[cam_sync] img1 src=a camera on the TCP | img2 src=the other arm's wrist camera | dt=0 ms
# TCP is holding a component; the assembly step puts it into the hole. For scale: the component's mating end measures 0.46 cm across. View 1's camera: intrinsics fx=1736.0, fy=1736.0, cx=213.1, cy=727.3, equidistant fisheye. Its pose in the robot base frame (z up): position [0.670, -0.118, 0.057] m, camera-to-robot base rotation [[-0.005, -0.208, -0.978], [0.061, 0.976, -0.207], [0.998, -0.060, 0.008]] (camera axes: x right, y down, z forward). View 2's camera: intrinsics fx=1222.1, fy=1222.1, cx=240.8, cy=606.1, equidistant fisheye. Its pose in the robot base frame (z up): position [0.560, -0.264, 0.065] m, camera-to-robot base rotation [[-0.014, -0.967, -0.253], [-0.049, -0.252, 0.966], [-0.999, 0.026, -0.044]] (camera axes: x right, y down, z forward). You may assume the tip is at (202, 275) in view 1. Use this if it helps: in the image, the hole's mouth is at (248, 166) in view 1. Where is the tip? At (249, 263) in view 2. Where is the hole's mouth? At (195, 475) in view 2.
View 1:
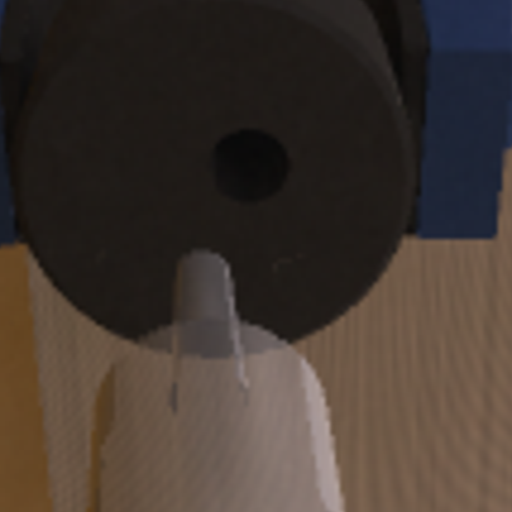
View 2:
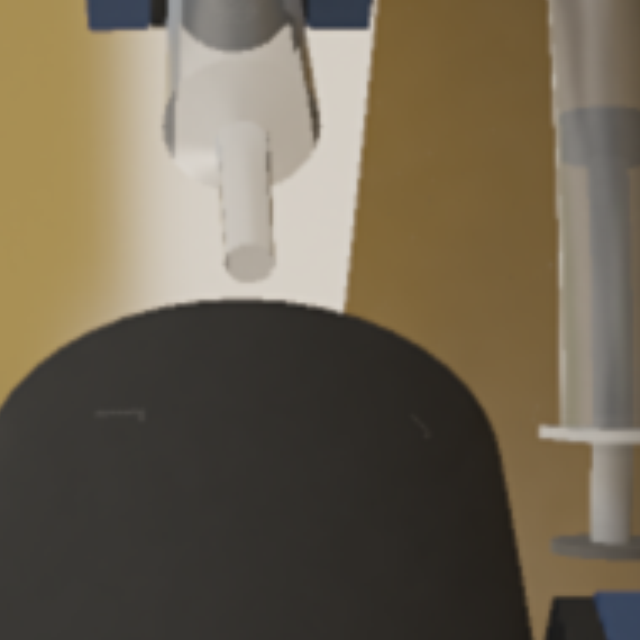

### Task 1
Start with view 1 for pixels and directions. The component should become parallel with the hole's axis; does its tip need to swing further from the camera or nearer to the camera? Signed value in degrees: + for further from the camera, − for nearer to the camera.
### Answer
+1
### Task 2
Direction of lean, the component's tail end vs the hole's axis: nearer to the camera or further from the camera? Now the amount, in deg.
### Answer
1° further
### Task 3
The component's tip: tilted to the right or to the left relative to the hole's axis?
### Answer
left
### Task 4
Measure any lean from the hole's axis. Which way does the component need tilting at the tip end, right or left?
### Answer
Right
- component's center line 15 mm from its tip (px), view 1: (208, 378)
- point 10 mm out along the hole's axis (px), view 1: (250, 212)
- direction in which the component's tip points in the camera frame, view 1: [-0.03, -0.64, 0.76]
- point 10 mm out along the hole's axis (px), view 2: (198, 365)
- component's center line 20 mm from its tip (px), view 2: (241, 129)
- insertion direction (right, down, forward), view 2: [0.00, 0.81, -0.59]
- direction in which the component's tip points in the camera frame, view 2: [0.03, 0.79, -0.61]
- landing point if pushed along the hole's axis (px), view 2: (251, 476)
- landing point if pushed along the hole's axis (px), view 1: (205, 168)
